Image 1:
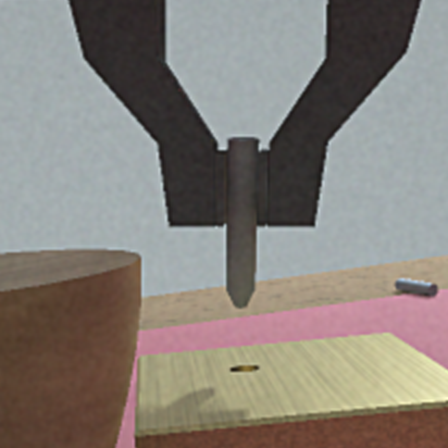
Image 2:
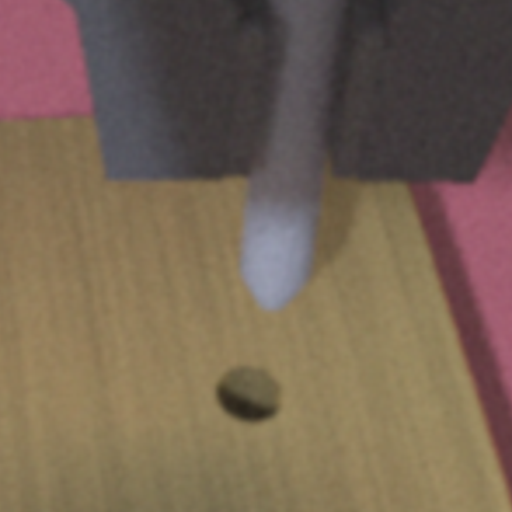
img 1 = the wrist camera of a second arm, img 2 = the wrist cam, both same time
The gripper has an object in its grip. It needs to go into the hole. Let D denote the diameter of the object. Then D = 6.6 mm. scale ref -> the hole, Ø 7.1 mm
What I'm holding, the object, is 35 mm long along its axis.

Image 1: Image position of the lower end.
(240, 306)

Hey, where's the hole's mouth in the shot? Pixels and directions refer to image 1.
(244, 368)

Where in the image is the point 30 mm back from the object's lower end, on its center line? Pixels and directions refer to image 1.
(242, 165)

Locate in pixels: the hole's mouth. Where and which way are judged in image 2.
(249, 394)

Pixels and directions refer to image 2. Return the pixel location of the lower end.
(272, 300)

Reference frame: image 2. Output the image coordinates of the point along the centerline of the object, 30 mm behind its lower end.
(302, 11)

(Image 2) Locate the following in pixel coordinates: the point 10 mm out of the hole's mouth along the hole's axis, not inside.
(265, 336)

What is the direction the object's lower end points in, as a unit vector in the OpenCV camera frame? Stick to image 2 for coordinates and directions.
[0.01, 0.60, 0.80]

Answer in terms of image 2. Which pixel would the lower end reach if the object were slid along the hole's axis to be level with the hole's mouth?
(248, 386)

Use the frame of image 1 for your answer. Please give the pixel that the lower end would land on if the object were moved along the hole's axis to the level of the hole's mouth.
(244, 369)

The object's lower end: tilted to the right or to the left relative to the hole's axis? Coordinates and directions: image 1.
left

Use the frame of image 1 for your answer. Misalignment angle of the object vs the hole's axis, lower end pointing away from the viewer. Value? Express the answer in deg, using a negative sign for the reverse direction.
+8

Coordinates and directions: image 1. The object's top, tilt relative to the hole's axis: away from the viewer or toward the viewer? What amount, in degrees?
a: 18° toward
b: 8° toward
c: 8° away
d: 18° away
b
